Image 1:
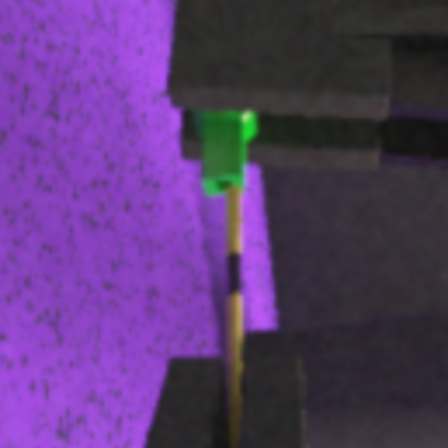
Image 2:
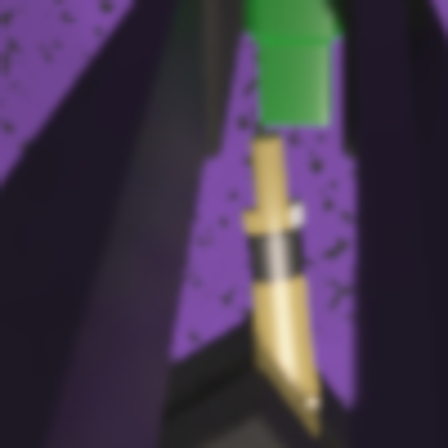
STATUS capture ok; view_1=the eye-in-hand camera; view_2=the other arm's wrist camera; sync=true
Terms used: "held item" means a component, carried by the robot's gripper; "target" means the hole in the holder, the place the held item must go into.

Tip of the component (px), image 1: (233, 190)
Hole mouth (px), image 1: (223, 185)
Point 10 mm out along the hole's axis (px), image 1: (222, 248)
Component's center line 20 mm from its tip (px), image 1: (234, 325)
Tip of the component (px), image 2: (265, 136)
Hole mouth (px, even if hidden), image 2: (295, 110)
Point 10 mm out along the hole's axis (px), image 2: (295, 198)
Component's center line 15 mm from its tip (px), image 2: (277, 268)
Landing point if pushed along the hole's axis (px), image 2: (265, 117)
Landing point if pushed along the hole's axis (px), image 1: (233, 177)

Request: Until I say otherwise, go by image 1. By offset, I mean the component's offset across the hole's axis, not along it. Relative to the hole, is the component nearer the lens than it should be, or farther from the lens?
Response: Nearer

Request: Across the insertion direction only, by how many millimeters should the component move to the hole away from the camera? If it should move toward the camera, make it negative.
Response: +3.1 mm

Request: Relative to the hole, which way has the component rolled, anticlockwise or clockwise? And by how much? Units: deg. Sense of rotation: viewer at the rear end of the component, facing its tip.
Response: Can't tell exactly from this view: somewhere between 16° clockwise and 19° anticlockwise. A closer look or another angle would help.

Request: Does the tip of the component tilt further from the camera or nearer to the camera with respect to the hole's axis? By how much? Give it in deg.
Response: Nearer, 4°

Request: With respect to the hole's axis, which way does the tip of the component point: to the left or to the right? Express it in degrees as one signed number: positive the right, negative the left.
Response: -1

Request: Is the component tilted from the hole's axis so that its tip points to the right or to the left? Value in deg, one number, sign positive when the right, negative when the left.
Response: -1

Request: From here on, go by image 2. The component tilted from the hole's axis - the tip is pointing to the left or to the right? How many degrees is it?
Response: Left, 4°

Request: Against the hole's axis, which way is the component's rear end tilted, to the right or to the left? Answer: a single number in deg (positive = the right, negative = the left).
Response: +4

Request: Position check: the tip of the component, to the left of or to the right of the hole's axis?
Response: Left
